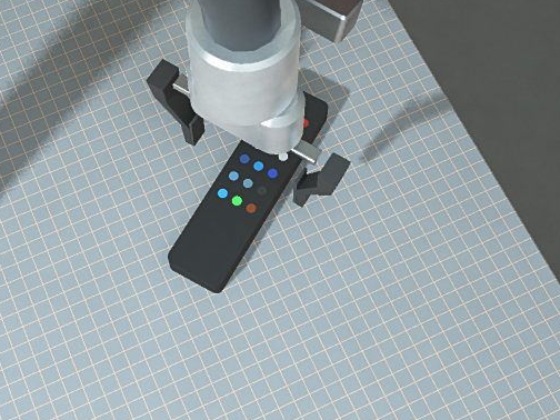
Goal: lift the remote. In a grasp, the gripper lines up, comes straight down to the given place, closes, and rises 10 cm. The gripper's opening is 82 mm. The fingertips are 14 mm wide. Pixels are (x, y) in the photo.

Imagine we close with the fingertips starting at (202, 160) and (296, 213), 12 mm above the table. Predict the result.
It's held firmly, and lifts cleanly.
